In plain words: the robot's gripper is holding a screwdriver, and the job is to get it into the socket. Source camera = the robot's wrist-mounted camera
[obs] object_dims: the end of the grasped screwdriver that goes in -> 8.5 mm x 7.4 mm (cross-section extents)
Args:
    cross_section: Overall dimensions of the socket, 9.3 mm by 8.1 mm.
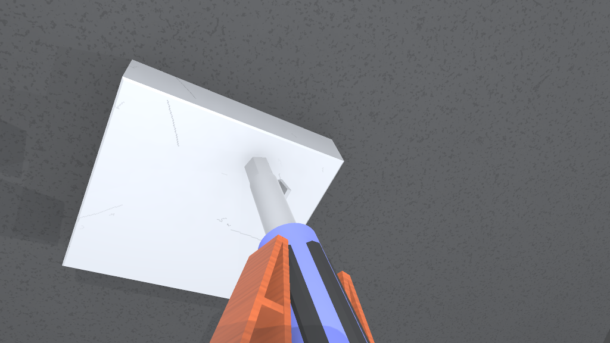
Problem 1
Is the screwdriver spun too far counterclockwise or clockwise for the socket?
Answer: Clockwise
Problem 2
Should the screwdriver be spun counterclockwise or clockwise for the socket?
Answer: Counterclockwise
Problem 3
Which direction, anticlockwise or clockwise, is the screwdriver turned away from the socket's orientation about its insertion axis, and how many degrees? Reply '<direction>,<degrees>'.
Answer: clockwise,15
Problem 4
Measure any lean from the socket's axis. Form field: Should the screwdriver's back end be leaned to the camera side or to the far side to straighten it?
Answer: The back end should be leaned 4° to the camera side.
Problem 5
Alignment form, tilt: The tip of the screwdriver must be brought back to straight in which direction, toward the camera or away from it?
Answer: The tip must be brought back 4° away from the camera.
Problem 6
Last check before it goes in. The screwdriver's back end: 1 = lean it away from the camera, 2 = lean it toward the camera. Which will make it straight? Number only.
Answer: 2
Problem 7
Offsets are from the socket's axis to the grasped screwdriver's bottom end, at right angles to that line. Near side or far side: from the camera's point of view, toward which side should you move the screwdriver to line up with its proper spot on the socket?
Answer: Far side
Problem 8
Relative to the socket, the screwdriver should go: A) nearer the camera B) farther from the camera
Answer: B
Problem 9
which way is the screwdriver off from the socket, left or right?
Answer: left
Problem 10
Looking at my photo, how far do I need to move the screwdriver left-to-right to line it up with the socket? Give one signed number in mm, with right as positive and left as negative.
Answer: +4 mm
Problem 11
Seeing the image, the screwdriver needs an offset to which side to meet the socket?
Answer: The right
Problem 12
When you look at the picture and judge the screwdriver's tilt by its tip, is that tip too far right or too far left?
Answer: The tip is too far left.
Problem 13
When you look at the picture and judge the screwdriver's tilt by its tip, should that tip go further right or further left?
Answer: The tip should go further right.
